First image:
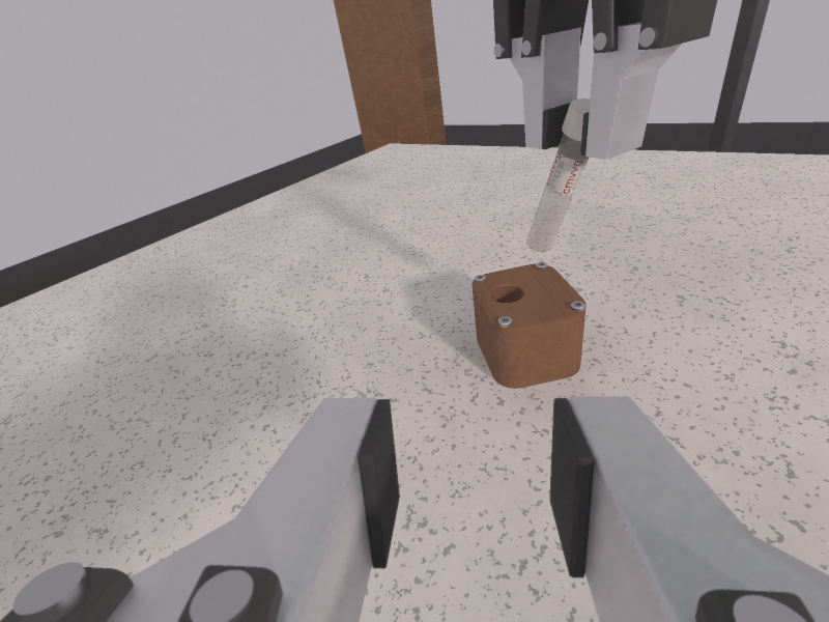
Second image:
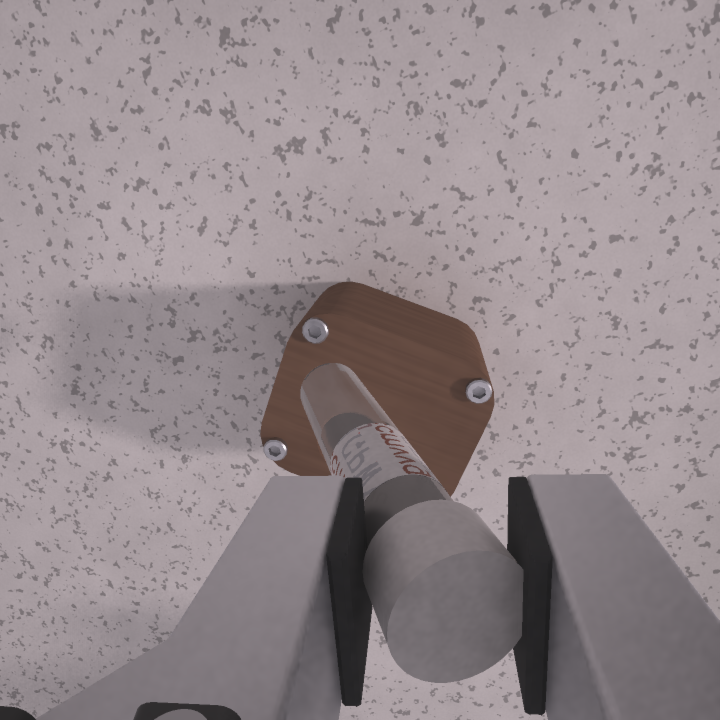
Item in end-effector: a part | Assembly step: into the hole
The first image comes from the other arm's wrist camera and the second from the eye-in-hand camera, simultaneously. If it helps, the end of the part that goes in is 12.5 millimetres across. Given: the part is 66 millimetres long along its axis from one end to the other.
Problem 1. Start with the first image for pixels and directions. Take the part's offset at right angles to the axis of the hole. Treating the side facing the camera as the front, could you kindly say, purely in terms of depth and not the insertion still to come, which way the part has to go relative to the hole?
Toward the front

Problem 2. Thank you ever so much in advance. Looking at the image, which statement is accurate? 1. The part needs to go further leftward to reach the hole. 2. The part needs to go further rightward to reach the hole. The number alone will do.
1

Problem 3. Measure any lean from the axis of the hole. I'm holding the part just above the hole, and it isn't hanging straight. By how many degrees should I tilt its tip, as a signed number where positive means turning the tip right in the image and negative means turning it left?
15°

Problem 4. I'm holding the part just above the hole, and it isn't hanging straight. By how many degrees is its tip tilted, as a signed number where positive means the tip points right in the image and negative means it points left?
-15°

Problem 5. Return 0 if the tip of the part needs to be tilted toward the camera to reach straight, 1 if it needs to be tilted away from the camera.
0
